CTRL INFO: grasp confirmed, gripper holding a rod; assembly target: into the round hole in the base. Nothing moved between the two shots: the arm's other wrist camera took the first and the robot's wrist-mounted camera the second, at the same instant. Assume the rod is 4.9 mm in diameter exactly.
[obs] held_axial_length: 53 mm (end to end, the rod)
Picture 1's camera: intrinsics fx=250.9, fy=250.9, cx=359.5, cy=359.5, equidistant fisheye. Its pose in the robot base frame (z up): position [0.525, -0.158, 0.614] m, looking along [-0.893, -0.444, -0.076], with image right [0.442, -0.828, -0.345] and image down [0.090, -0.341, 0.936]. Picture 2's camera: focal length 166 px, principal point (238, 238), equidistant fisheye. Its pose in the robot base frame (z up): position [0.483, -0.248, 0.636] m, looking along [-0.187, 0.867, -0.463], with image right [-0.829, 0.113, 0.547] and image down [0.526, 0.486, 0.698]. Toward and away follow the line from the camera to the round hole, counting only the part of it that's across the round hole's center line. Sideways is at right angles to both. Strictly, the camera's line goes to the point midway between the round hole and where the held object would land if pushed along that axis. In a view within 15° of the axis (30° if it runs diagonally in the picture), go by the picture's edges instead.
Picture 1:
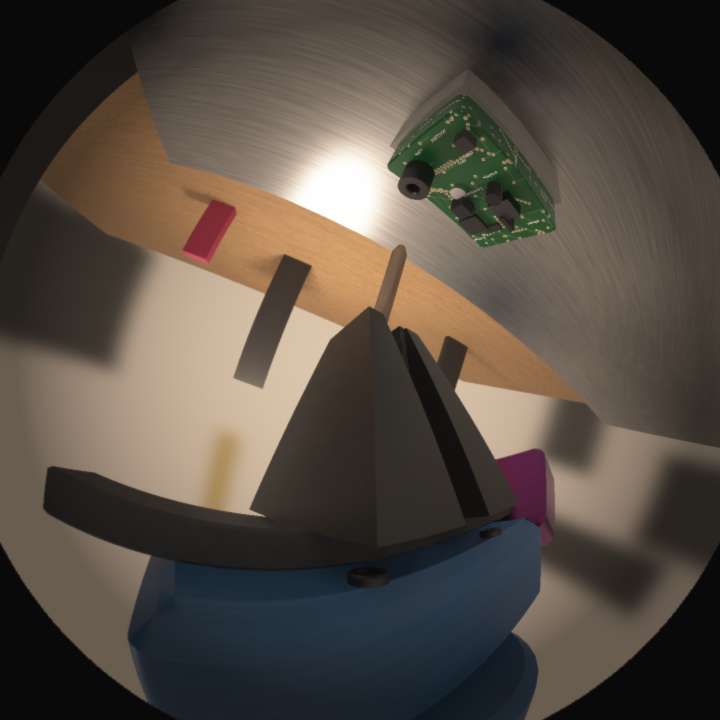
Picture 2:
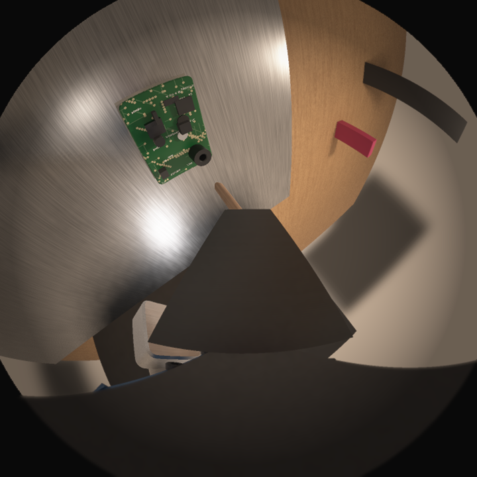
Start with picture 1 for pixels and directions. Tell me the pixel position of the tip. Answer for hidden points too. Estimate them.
(401, 246)

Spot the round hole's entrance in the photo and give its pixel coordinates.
(413, 189)

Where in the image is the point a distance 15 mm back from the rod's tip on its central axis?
(390, 285)

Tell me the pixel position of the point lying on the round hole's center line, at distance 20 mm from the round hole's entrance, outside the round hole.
(399, 223)

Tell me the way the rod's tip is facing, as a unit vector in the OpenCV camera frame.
[0.29, -0.95, 0.14]

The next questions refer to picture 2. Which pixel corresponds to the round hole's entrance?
(203, 157)

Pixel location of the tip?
(216, 184)

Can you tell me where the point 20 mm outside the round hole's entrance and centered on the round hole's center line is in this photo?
(216, 170)

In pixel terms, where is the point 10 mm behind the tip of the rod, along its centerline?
(224, 194)

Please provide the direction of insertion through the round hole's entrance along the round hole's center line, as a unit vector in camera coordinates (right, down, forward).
[-0.55, -0.70, 0.46]

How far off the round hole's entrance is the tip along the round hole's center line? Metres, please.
0.033 m

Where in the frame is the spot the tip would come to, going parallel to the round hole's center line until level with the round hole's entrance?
(194, 161)

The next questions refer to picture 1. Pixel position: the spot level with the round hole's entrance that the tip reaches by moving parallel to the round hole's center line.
(424, 183)

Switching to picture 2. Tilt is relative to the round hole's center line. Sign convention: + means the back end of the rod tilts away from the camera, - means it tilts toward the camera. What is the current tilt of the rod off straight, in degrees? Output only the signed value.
-3

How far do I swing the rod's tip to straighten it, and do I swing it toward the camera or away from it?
3°, toward the camera

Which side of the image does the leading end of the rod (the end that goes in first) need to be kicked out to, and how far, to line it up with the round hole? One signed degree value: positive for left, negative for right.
4°

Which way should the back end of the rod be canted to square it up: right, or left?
It should be canted right.

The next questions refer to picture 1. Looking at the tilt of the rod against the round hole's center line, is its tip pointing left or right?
Left

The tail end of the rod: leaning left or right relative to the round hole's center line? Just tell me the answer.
Right

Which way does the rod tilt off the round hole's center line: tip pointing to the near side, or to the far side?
Far side
